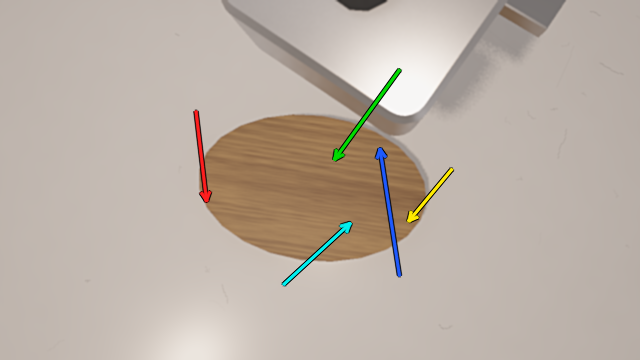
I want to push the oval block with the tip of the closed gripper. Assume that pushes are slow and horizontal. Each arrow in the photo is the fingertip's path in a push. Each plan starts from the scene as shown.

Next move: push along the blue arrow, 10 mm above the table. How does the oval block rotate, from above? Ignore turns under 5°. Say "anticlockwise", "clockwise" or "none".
anticlockwise

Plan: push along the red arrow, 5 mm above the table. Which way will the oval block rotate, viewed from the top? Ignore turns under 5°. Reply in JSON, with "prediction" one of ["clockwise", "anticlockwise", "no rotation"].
{"prediction": "anticlockwise"}

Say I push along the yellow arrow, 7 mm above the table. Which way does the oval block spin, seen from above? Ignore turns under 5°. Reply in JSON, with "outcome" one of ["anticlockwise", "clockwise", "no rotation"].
{"outcome": "clockwise"}
